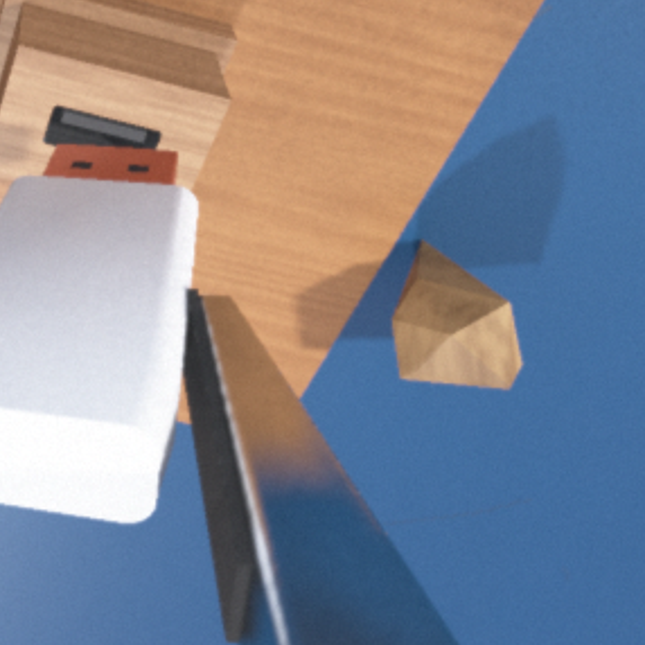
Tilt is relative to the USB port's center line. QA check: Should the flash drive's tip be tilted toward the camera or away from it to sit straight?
The tip should be tilted 9° toward the camera.
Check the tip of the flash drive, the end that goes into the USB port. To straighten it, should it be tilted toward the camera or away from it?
Toward the camera
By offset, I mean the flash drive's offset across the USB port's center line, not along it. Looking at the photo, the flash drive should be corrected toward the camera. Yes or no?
No
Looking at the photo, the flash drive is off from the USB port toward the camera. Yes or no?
Yes
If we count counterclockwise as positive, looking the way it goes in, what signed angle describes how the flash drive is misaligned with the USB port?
17°
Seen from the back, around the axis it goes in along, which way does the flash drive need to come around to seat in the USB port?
Clockwise
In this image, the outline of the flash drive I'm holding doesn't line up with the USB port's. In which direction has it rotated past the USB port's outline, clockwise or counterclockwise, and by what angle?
Counterclockwise, 17°.
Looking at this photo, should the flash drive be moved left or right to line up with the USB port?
It should be moved left.
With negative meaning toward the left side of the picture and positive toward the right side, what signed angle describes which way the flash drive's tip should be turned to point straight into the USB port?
-9°
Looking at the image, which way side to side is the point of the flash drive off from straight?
Right
